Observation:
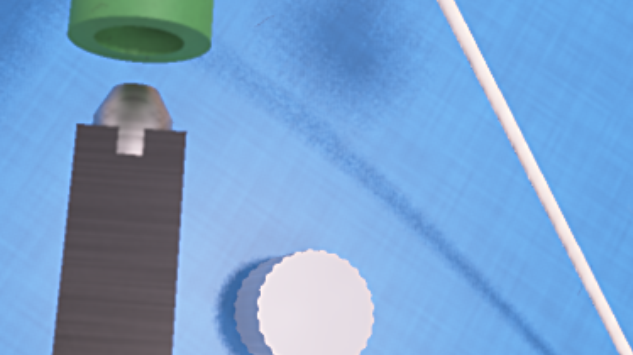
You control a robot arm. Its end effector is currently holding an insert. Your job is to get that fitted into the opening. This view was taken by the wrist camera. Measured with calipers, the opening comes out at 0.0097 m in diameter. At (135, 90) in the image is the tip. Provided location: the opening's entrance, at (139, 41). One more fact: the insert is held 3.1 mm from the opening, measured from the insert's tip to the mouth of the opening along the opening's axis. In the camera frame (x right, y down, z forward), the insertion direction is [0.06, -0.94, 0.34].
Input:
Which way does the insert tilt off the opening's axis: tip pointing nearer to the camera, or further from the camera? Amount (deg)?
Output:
Further, 4°

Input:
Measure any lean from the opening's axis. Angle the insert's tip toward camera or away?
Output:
toward

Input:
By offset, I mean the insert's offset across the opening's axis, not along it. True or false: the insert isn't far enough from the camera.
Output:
False

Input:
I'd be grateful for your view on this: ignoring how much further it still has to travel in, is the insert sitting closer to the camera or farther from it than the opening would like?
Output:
farther

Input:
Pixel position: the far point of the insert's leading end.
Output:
(134, 98)

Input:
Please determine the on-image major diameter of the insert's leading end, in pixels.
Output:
46 px

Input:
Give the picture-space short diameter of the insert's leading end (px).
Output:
15 px

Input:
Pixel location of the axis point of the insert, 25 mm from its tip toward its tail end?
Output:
(116, 316)

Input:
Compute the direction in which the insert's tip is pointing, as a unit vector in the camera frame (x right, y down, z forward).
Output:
[0.06, -0.92, 0.40]

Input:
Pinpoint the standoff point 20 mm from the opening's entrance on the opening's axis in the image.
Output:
(123, 229)

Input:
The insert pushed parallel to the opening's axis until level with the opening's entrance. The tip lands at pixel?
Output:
(137, 65)

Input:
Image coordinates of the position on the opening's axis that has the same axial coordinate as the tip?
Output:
(136, 68)
